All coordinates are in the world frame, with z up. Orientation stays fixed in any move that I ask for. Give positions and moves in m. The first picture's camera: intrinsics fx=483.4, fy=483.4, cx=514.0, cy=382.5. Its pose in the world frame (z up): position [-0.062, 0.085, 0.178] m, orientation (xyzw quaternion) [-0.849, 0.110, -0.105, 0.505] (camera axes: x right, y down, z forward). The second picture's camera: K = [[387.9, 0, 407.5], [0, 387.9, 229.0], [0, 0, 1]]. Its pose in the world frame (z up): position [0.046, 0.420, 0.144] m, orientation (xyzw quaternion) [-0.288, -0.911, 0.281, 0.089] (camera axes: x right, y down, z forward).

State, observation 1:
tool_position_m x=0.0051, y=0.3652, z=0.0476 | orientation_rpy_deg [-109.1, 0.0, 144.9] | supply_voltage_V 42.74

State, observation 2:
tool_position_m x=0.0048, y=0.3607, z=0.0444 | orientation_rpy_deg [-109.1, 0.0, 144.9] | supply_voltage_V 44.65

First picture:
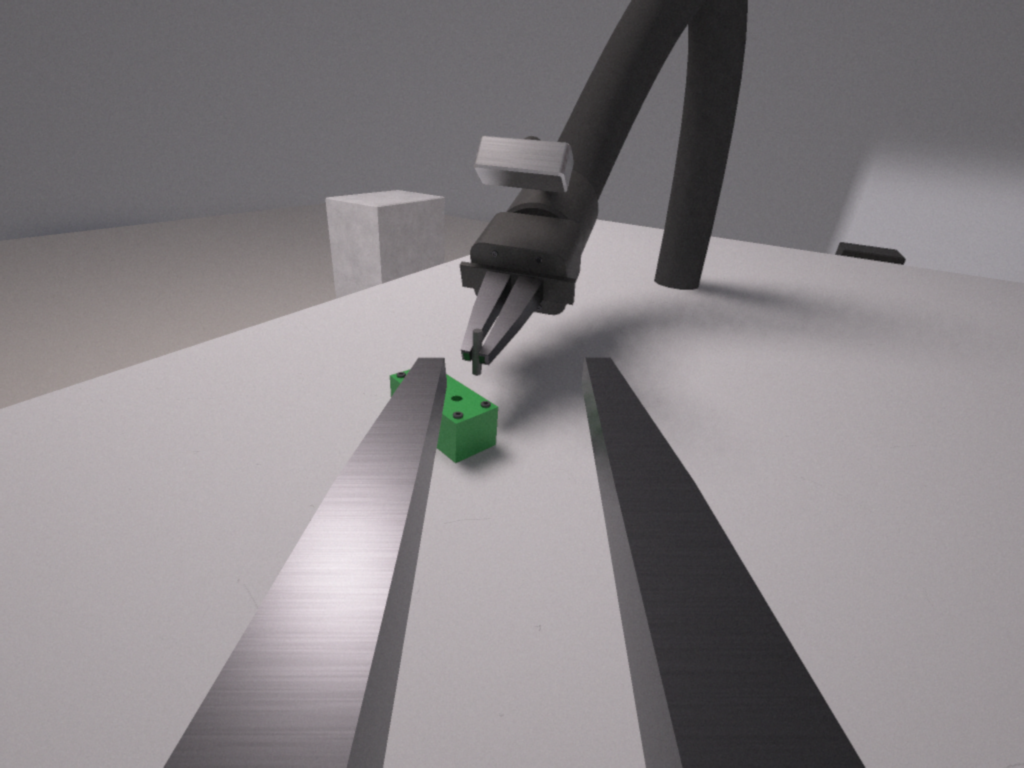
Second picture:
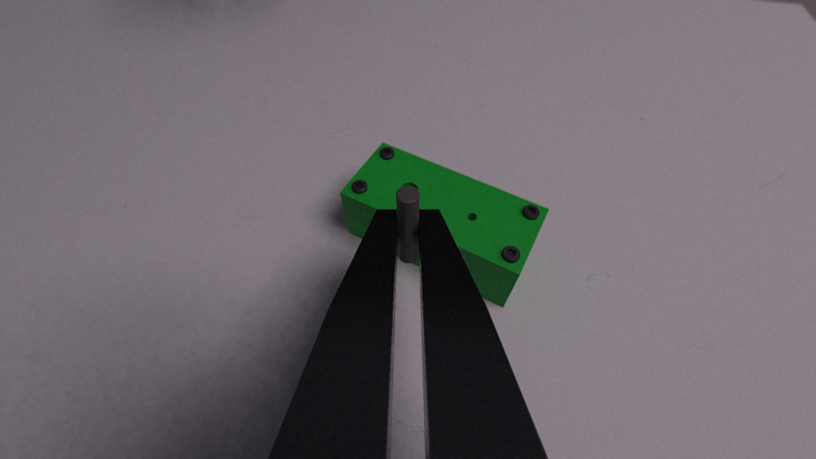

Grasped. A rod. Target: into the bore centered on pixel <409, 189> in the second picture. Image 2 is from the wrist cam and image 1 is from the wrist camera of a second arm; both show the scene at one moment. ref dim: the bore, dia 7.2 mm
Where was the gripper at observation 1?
x=0.0051, y=0.3652, z=0.0476
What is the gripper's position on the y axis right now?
0.3607 m
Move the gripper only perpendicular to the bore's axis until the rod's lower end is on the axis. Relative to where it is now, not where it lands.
x=-0.0184, y=-0.0255, z=0.0000
